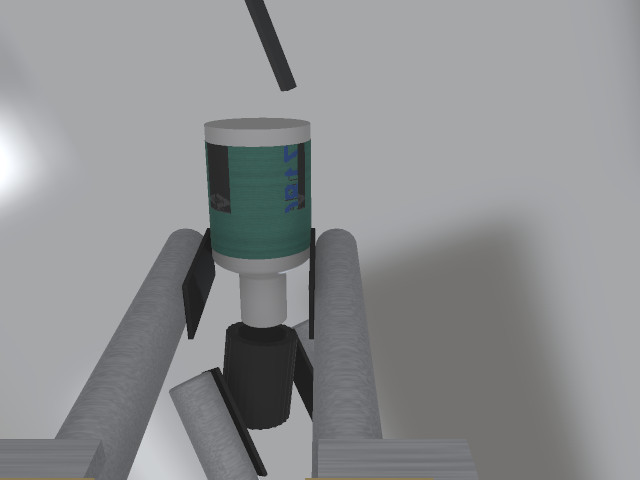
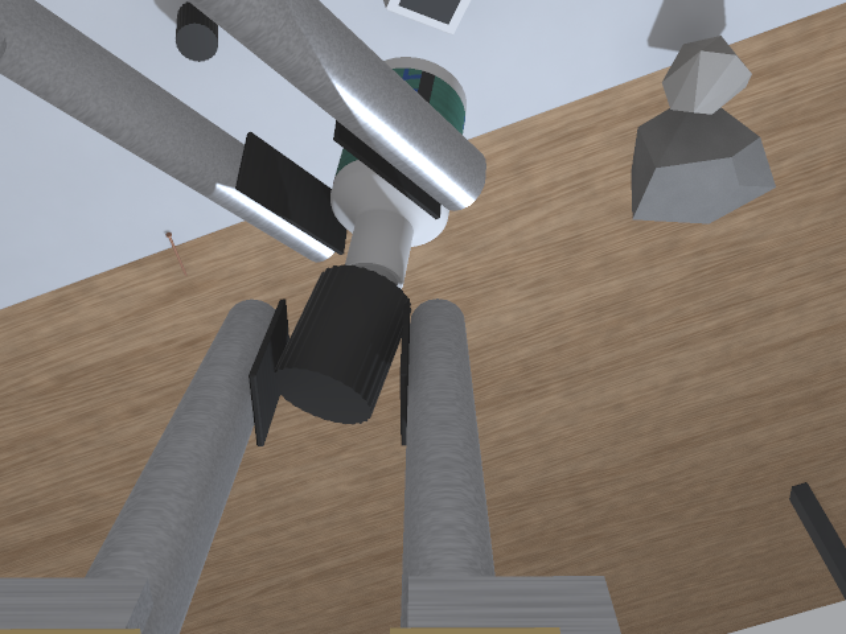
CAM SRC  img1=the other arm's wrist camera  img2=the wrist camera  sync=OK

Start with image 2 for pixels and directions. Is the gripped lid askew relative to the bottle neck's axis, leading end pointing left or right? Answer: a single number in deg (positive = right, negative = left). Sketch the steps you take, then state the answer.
Leading end at (364, 296)
20 mm back along its center line: (330, 376)
If it were straight, that would be at (345, 381)
The difference has a component of 15.9 px left
At about 5.15 px/mm, that's 15.9 / 5.15 = 3.1 mm
Its rear end leans asin(3.1 / 20) = 9° that way, so its leading end points right
Answer: 9
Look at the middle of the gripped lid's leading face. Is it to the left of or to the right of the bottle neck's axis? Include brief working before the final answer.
Leading end at (364, 296), bottle neck at (372, 280)
Gap along the axis ≈ 4.3 mm
Pushed straight on, it lands at (368, 279)
Its miss has a component of 4.1 px left
Scale that way ≈ 4.73 px/mm
Offset = 4.1 / 4.73 = 0.9 mm
Answer: left
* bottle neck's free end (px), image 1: (264, 318)
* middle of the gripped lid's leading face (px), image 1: (262, 332)
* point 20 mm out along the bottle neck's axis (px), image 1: (266, 379)
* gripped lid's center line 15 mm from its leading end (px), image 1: (257, 380)
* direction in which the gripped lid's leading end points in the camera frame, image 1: [0.10, -0.98, -0.20]
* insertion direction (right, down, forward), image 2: [0.15, -0.84, 0.52]
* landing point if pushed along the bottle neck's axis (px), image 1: (261, 318)
